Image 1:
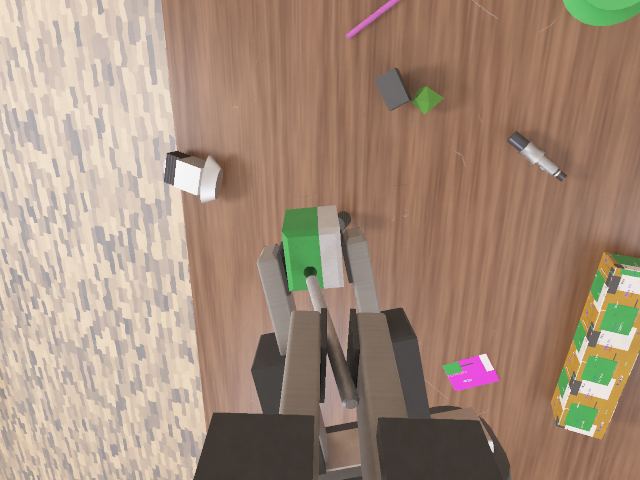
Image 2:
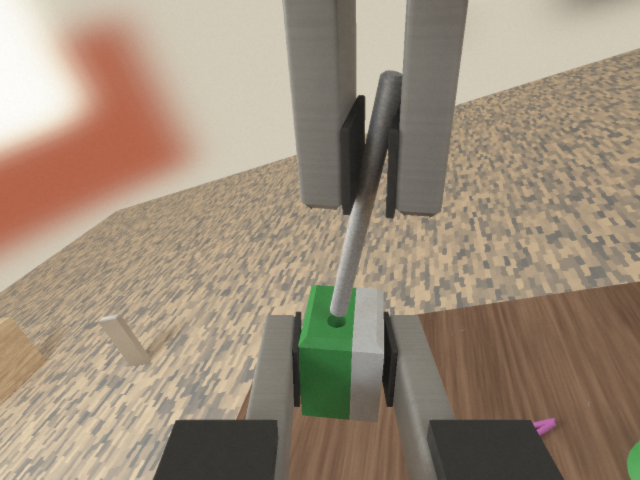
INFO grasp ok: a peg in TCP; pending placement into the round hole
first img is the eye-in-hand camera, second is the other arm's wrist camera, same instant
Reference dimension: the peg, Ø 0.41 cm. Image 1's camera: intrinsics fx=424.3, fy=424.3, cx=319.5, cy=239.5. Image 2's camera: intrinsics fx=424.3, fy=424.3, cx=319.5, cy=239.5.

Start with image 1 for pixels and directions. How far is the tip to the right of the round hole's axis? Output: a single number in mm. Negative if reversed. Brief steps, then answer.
Tip at [311, 279], round hole at [310, 272]
Gap along the axis ≈ 3.8 mm
Pushed straight in, it lands at [311, 274]
Its miss has a component of 1.4 px to the right
Scale that way ≈ 2.83 px/mm
Offset = 1.4 / 2.83 = 0.5 mm
Answer: 0.5
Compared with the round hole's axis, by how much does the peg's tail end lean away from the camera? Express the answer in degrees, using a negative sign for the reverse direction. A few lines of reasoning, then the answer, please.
If it were straight, the peg would be seen about 27° from end-on
It's seen about 32° from end-on
Its tail end leans 32 - 27 = 5° further from the camera, so its tip points nearer to the camera
Answer: 5
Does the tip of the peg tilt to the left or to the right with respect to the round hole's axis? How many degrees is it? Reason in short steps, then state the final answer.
Tip at [311, 279]
50 mm back along its center line: [345, 385]
If it were straight, that would be at [311, 375]
The difference has a component of 34.6 px to the right
At about 4.18 px/mm, that's 34.6 / 4.18 = 8.3 mm
Its tail end leans asin(8.3 / 50) = 10° that way, so its tip points to the left
Answer: left, 10 degrees
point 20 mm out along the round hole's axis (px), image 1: [310, 300]
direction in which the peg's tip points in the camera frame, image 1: [-0.18, -0.43, 0.89]
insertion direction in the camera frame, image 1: [-0.02, -0.36, 0.93]
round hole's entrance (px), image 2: [336, 320]
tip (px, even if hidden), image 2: [338, 311]
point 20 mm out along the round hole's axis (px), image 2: [337, 253]
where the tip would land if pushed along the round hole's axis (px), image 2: [337, 323]
